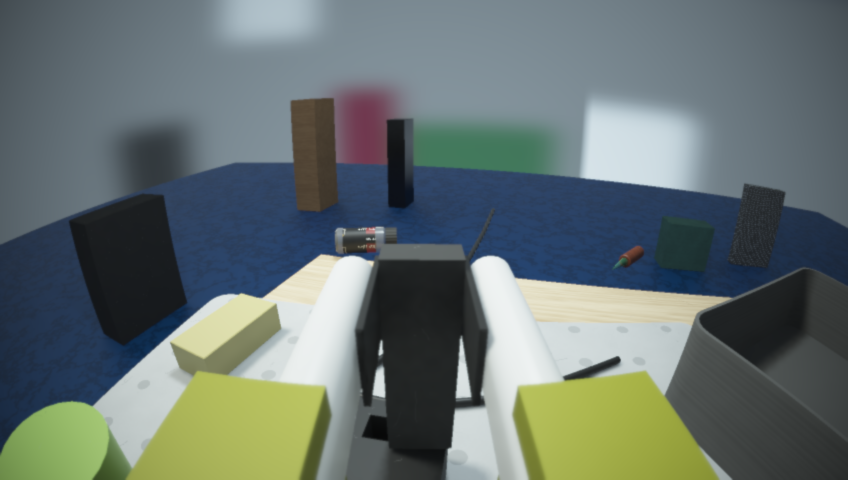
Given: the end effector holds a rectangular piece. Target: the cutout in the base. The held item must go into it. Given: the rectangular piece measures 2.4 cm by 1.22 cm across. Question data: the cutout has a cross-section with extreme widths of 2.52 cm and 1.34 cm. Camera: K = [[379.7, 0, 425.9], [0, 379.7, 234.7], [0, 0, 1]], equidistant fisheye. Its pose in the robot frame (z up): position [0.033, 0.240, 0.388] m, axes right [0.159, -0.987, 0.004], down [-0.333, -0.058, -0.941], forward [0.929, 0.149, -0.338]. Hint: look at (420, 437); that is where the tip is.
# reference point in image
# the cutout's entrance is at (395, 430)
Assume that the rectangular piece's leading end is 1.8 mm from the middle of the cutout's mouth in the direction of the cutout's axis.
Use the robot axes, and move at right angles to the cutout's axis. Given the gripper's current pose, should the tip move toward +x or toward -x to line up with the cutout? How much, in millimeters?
3.6 mm +x

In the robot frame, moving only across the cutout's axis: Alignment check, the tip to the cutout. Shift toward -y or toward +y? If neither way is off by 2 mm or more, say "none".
+y

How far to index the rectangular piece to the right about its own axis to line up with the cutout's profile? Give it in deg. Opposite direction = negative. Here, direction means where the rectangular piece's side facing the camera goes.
-10

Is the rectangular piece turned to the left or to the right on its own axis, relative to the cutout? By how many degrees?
10 degrees right

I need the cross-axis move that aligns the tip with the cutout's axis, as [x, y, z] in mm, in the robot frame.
[3.6, 10.8, 0.0]

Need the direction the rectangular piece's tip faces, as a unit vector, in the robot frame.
[-0.01, 0.01, -1.00]

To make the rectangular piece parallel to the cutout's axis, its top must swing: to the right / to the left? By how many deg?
1 degree left

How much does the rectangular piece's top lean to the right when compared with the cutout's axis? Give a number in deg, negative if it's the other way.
1

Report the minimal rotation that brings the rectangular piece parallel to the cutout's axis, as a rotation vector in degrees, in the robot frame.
[0, -1, 0]

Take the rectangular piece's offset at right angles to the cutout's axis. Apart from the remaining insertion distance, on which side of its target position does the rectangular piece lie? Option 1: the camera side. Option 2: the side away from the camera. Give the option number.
1

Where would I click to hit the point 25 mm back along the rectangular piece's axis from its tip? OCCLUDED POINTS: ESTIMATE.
(420, 392)

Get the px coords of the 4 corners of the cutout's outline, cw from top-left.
(370, 414), (428, 422), (423, 446), (361, 437)

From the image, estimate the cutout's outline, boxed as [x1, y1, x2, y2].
[361, 414, 428, 446]

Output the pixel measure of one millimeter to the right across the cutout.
2.5

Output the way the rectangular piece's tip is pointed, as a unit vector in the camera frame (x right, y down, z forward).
[-0.01, 0.94, 0.33]

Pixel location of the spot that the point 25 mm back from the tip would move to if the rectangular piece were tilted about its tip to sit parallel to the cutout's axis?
(419, 393)

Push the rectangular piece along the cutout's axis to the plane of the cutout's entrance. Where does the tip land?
(420, 440)

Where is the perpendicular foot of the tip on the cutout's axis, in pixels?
(395, 427)
